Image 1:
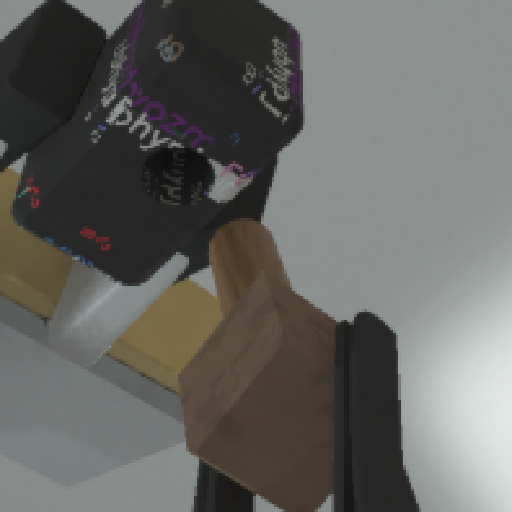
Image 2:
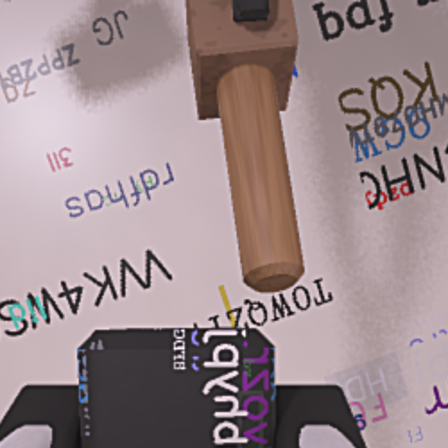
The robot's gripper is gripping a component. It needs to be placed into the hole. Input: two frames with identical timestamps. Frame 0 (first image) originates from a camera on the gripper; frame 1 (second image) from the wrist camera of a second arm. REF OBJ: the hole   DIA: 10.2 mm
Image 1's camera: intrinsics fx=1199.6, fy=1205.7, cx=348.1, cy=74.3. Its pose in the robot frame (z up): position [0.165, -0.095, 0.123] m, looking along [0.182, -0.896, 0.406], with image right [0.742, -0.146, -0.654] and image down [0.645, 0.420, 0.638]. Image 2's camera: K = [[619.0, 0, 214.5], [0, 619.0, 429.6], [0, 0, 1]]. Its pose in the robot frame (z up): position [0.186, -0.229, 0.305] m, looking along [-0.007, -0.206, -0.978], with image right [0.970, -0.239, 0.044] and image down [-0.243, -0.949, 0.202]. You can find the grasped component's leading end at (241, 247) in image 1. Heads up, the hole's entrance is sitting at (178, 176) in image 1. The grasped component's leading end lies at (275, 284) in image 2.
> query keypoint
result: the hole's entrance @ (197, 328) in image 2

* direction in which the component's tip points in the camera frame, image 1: [-0.19, -0.23, 0.95]
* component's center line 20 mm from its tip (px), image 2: (256, 159)
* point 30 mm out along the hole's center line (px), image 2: (194, 108)
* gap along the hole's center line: 6.2 mm
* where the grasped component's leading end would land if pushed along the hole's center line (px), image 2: (274, 327)
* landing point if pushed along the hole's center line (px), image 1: (242, 218)

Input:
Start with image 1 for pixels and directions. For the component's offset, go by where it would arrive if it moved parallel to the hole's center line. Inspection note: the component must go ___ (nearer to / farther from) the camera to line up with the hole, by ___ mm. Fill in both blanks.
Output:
Nearer to, 6.6 mm

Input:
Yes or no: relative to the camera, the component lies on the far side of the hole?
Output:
Yes

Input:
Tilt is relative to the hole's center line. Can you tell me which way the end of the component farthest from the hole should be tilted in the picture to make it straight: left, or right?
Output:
Left

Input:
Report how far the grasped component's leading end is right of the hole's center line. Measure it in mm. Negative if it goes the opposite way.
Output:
+9.2

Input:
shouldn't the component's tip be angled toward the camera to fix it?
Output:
yes

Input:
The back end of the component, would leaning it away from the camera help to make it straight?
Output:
Yes
